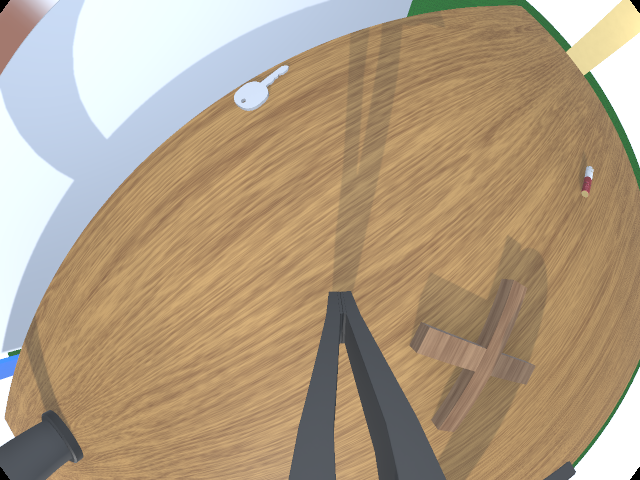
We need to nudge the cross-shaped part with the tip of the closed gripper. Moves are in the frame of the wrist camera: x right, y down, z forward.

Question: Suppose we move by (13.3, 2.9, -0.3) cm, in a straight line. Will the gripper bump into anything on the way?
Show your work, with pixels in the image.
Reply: Path of the gripper's tip: (339, 306) to (514, 330)
Height above the table: 1.0 cm to 1.0 cm
After 4.6 cm, a finger hits the cross-shaped part at (424, 338).
Answer: Yes.

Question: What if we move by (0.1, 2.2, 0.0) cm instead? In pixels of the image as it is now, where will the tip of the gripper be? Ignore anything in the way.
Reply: (340, 341)
